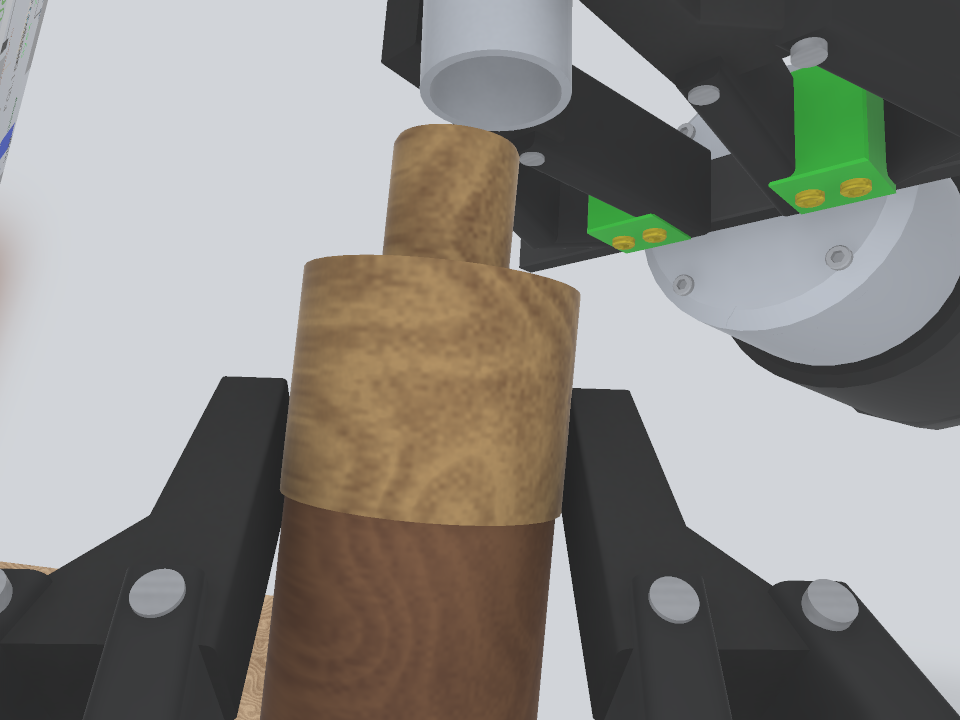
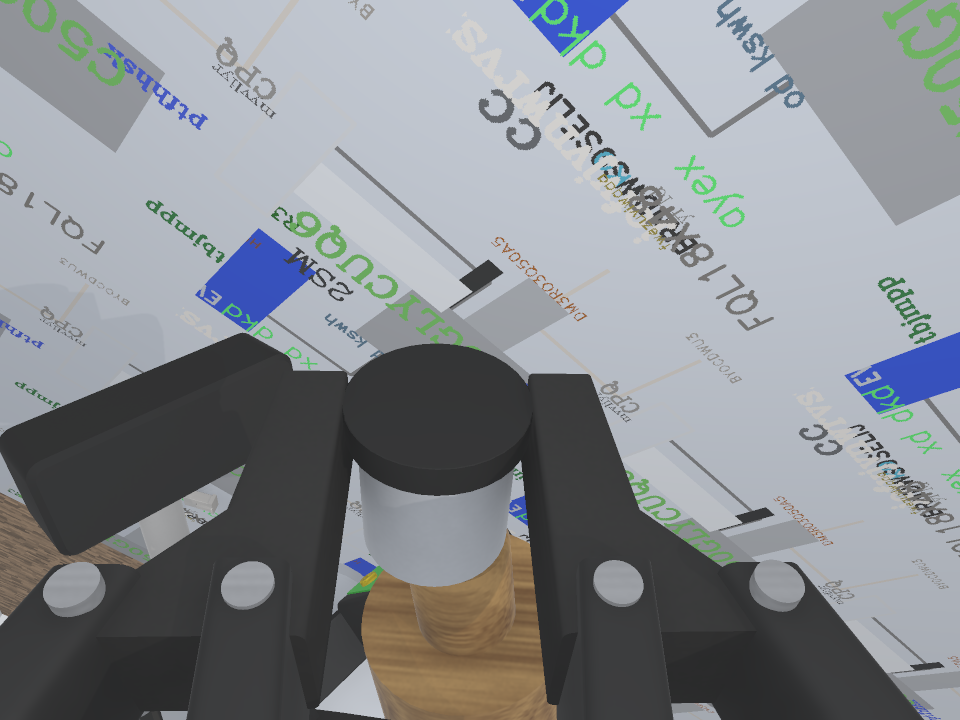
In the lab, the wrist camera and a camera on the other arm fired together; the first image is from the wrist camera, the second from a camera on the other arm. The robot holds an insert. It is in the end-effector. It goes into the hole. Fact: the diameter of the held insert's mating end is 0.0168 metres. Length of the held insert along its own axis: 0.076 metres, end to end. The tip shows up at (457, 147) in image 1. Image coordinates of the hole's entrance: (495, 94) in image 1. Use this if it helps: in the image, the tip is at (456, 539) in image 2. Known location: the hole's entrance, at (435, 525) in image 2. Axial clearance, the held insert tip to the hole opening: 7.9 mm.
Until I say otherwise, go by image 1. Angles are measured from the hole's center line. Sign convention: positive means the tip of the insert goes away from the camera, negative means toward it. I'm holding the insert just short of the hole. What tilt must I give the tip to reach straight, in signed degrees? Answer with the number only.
6
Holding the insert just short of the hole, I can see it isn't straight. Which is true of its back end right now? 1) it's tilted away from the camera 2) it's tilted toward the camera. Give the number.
1
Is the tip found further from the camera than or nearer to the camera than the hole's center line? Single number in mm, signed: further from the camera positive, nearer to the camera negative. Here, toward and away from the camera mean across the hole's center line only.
-0.2
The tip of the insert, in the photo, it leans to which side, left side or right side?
right
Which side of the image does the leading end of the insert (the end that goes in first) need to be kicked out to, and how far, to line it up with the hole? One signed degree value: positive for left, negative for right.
4°
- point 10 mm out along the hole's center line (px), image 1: (493, 164)
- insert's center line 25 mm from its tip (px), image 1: (438, 333)
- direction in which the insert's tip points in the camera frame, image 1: [0.10, -0.99, 0.05]
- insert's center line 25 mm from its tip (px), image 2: (469, 632)
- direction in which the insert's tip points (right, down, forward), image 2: [-0.07, -0.81, -0.59]
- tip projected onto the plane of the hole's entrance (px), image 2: (457, 506)
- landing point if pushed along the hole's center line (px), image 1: (459, 92)
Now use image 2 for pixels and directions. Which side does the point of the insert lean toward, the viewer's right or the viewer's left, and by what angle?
The viewer's left, 7°
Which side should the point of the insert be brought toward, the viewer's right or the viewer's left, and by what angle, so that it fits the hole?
The viewer's right, 7°
